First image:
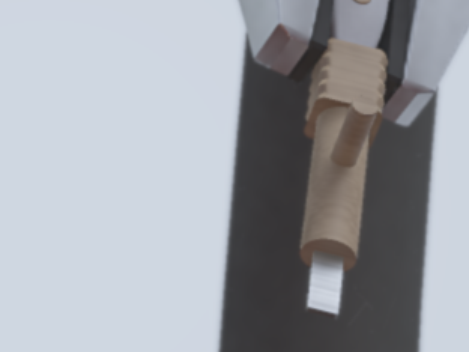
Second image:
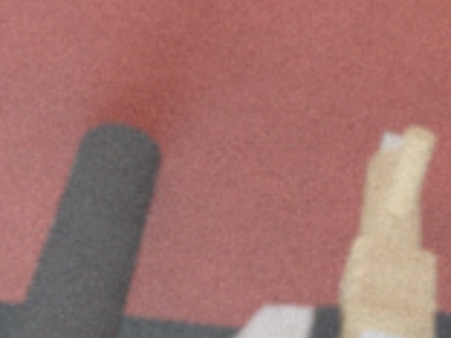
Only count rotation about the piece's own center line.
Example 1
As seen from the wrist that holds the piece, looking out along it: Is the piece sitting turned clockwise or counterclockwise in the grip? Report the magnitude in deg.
clockwise, 12 deg
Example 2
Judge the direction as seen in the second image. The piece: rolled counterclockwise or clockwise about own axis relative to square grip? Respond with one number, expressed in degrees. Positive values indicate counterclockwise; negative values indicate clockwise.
-12
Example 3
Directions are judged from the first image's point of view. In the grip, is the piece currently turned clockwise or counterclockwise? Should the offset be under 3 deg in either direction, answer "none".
counterclockwise
